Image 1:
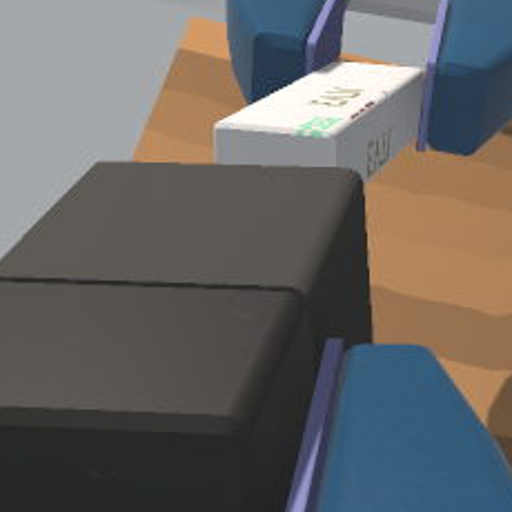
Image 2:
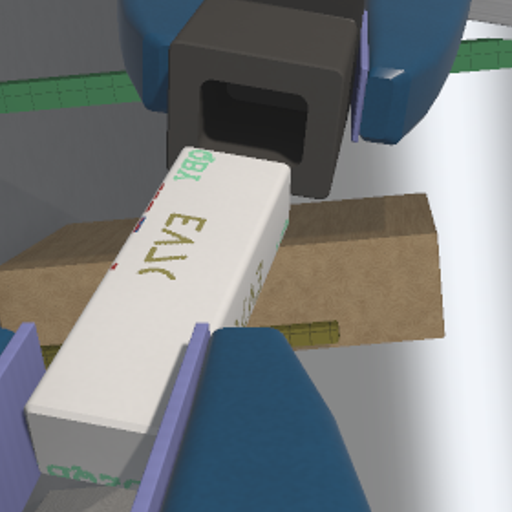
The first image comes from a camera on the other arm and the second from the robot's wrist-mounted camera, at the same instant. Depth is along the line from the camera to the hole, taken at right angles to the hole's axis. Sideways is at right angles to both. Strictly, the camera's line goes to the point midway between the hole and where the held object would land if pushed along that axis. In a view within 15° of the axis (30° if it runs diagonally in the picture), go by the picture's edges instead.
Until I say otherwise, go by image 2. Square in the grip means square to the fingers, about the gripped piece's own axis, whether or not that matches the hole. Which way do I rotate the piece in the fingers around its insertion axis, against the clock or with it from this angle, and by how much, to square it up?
Against the clock, 6°
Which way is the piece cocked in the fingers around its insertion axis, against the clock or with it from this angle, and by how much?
With the clock, 6°
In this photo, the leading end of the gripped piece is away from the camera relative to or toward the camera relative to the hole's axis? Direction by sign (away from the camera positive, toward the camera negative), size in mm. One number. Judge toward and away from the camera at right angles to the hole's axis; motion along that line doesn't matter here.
-1.6
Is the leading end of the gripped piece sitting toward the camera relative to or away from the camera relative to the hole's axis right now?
toward
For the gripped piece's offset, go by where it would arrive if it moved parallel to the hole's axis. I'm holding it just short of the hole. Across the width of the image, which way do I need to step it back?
To the left.
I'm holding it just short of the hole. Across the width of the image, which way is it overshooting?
To the right.
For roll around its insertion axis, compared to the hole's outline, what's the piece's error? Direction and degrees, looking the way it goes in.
Counterclockwise 2°
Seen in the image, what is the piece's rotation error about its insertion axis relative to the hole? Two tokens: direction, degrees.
anticlockwise 2
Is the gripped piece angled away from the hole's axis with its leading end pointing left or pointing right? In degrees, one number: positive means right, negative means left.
2
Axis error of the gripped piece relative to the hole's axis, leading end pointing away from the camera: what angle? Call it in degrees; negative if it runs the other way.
-9
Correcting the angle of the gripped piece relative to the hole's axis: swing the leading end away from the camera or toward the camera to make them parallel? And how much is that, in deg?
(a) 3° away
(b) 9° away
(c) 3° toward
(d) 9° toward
b
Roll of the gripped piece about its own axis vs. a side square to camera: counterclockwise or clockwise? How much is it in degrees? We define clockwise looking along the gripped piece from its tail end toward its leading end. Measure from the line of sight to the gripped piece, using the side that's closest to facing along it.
counterclockwise, 23°
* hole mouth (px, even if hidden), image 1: (238, 267)
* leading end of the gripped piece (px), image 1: (273, 170)
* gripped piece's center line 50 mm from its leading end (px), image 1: (370, 102)
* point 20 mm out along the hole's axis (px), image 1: (279, 197)
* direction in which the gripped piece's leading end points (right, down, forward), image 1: [-0.16, 0.42, -0.90]
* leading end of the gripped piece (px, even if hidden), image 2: (237, 185)
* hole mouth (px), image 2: (252, 124)
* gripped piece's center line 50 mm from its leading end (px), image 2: (117, 422)
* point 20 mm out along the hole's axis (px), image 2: (230, 172)
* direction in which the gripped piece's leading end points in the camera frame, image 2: [0.14, -0.67, 0.72]
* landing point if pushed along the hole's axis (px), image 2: (264, 120)
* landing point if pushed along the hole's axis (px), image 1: (218, 258)
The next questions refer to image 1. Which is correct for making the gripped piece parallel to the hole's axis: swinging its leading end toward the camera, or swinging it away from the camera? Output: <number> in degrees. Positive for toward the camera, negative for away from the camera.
-4
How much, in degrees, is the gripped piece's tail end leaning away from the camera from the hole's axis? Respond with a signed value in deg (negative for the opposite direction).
4
